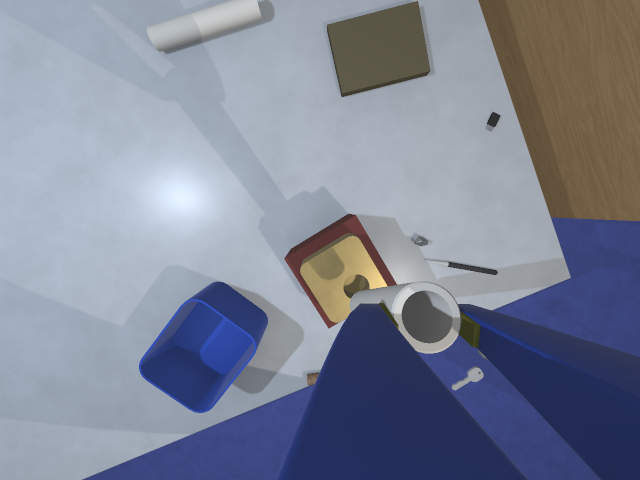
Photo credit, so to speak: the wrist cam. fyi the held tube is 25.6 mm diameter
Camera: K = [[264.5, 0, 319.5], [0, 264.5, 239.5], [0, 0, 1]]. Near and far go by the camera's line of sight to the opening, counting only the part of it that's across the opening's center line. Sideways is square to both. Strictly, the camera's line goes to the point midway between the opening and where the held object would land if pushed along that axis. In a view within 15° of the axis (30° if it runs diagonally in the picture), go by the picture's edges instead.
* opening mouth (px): (356, 287)
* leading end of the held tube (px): (364, 305)
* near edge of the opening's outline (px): (351, 275)
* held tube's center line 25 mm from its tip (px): (369, 306)
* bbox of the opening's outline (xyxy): [343, 274, 369, 299]
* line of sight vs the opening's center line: 19 degrees

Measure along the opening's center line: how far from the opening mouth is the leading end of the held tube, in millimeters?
Hard to tell at this size: roughly 26 to 55 mm. A closer look would help.
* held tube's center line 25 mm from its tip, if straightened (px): (369, 316)
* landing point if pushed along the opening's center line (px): (356, 288)

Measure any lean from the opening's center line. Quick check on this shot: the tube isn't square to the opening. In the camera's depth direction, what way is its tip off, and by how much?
Away from the camera, 18°

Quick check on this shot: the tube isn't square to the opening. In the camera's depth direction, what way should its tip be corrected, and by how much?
Toward the camera, 18°

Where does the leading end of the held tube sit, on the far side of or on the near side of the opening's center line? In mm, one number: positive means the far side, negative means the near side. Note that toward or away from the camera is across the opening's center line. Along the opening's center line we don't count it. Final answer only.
1

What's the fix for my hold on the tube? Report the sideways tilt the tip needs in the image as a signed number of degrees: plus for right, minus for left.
8°

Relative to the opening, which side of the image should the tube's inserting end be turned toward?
Right
